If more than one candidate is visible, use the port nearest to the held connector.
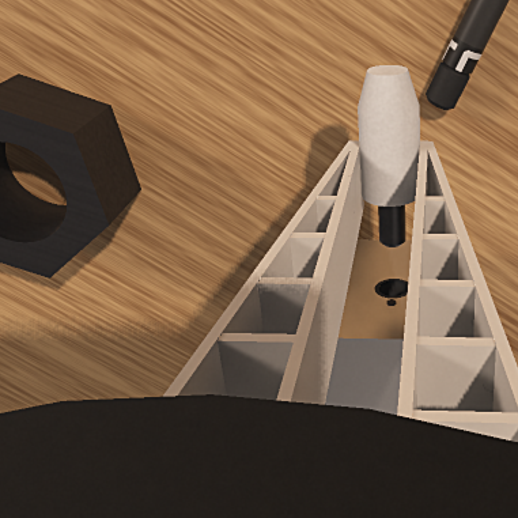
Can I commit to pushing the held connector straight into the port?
Yes. It's lined up and straight, so guide it straight in.
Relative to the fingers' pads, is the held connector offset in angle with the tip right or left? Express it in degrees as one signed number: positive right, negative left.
0
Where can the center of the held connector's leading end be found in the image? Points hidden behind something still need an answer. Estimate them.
(392, 243)
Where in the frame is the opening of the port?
(393, 288)
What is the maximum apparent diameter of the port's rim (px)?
29 px
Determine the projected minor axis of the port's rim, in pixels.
15 px
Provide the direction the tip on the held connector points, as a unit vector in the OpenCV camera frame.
[0.03, 0.90, 0.43]
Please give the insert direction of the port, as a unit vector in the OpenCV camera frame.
[0.02, 0.90, 0.43]
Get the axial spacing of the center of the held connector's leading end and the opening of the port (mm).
11 mm
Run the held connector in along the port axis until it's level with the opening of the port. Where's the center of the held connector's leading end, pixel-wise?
(393, 288)
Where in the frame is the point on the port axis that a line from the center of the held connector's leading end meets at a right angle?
(392, 242)
